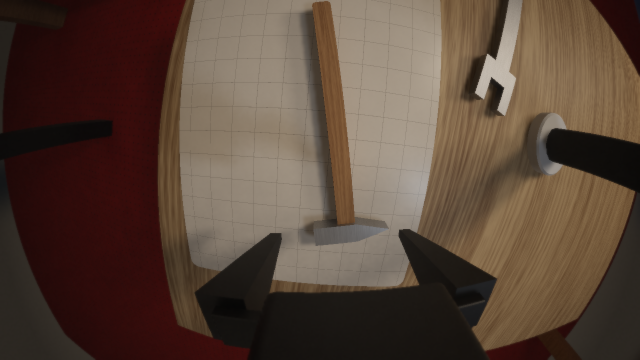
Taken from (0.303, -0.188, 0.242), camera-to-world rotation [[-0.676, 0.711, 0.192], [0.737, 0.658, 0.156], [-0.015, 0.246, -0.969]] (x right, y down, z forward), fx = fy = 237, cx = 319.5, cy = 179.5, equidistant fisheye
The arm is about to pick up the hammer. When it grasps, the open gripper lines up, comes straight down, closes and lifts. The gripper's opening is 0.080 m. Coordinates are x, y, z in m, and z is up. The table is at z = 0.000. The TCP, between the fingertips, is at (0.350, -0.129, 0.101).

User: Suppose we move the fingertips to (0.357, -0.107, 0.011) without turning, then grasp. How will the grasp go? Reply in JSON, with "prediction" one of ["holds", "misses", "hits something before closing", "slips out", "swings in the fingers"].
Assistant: {"prediction": "holds"}
